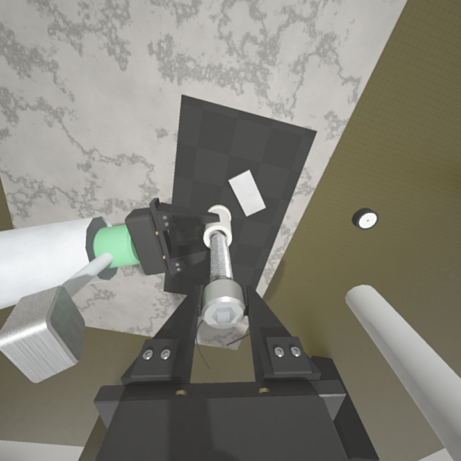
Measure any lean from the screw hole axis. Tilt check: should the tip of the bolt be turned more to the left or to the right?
right
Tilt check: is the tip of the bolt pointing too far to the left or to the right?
left
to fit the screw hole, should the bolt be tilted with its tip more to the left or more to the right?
right
